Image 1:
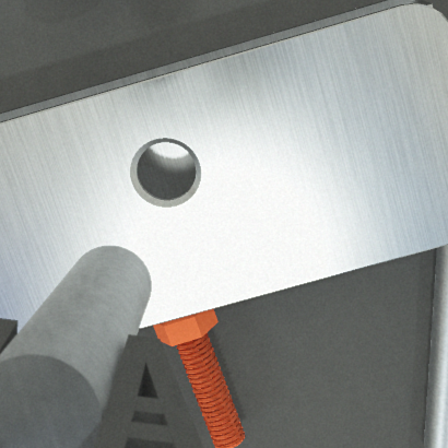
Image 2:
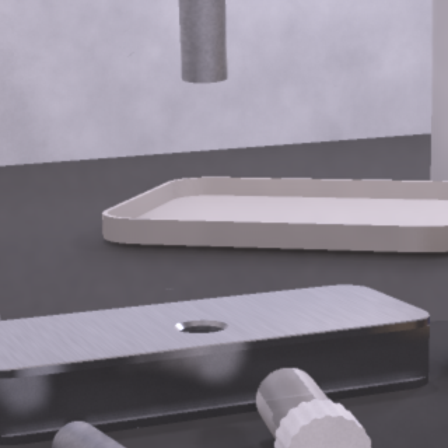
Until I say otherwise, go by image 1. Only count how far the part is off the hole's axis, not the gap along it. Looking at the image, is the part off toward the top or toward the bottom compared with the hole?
It's off toward the bottom of the image.

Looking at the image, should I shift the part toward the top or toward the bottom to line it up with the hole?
Shift it toward the top of the image.

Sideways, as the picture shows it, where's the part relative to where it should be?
Too far left

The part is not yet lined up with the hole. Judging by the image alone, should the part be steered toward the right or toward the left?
Toward the right

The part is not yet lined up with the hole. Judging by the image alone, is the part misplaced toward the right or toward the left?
Toward the left

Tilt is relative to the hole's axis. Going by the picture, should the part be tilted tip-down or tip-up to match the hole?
tip-up
